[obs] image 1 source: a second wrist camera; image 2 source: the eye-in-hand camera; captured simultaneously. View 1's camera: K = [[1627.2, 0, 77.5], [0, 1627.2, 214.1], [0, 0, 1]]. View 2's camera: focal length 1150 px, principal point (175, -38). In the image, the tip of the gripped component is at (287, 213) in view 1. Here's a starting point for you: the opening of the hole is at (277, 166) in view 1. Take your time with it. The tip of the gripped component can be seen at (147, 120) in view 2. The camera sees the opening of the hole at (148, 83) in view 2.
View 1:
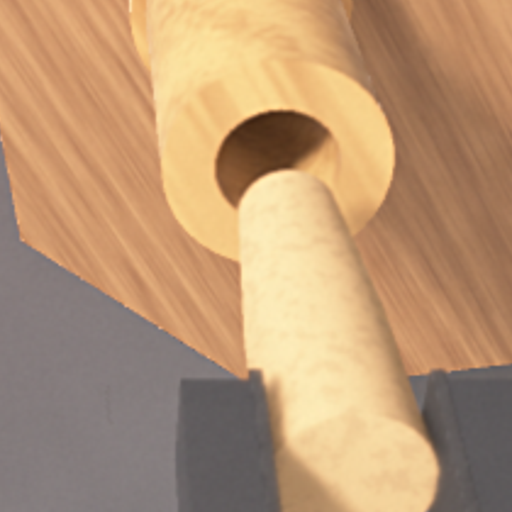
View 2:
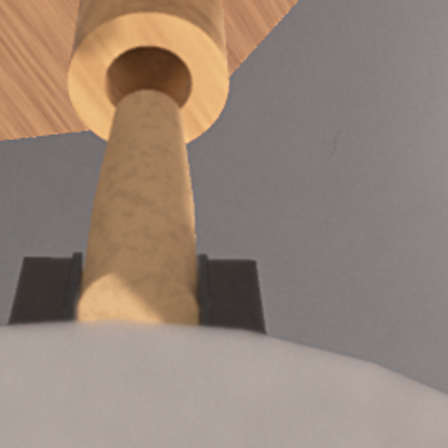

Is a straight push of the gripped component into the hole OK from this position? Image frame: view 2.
Yes. It's lined up and straight, so push it straight in.
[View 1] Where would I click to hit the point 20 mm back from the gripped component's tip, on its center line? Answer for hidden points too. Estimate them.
(314, 325)
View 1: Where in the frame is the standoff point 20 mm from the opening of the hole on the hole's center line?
(300, 263)
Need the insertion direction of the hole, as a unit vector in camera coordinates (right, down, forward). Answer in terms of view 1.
[-0.01, -0.49, 0.87]
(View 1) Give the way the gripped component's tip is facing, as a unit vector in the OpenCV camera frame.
[-0.01, -0.51, 0.86]
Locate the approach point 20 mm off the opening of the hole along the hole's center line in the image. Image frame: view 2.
(145, 159)
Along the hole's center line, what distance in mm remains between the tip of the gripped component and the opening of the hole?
10 mm
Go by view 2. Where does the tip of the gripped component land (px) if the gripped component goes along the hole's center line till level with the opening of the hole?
(149, 83)
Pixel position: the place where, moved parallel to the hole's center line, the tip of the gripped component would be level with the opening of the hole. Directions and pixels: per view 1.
(276, 166)
